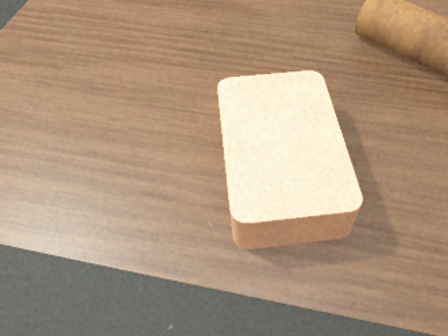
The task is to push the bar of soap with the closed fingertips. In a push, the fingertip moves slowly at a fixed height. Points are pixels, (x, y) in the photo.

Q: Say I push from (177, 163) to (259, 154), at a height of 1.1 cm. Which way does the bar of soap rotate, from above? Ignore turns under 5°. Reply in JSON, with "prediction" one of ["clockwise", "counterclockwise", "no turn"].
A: {"prediction": "no turn"}

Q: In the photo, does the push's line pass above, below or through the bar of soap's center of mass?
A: Through it

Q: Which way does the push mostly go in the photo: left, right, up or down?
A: right
